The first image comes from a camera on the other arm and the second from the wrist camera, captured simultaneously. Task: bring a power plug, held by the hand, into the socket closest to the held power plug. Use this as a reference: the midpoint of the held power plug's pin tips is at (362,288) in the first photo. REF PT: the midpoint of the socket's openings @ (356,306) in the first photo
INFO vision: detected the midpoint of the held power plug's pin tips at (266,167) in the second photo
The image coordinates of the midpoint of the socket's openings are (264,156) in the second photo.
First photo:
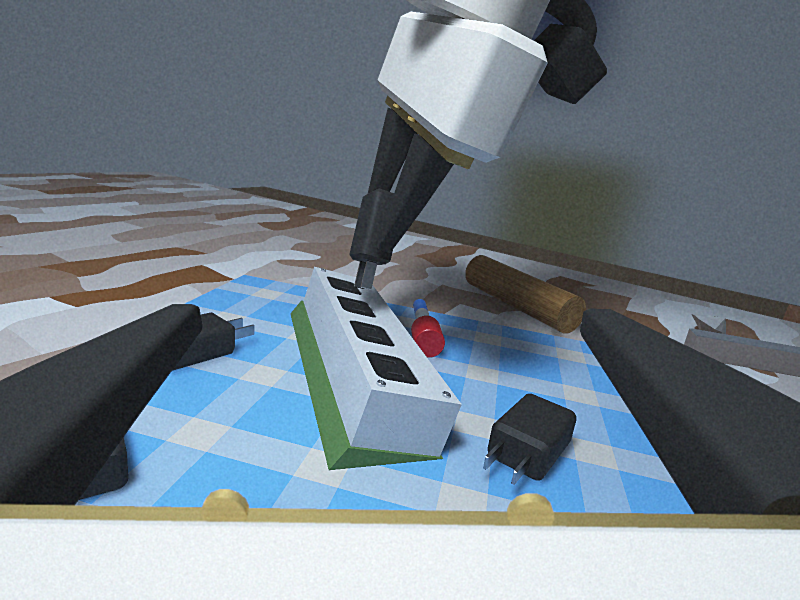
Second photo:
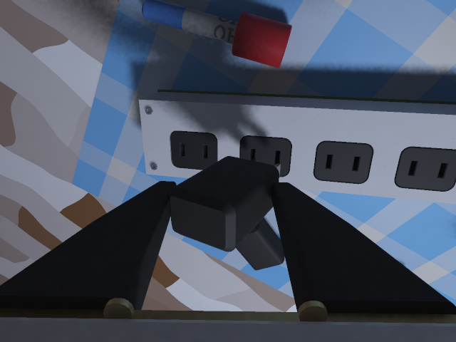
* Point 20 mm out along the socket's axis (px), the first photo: (366,275)
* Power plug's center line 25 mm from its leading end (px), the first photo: (371,247)
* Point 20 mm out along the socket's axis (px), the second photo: (260,171)
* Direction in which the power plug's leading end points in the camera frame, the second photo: [0.51, -0.33, 0.80]
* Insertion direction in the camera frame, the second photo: [0.20, -0.38, 0.90]
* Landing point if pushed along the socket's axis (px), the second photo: (268,158)
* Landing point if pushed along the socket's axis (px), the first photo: (355,307)

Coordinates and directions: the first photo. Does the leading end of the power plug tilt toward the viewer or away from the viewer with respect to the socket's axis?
Toward

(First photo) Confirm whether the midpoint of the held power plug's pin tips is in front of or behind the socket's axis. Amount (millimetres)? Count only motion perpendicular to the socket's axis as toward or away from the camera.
2.2 mm in front

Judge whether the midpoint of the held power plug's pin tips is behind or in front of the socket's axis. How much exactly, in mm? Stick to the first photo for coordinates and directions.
2.2 mm in front

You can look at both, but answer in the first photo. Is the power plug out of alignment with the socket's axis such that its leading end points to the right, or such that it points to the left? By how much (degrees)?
6° right

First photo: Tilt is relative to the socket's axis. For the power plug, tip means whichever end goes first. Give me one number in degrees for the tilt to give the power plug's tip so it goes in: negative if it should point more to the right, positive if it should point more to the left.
+6°

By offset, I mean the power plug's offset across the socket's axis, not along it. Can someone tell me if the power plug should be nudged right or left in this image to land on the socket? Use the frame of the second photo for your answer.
It should be nudged left.

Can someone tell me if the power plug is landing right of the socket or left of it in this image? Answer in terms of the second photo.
It's landing right of it.
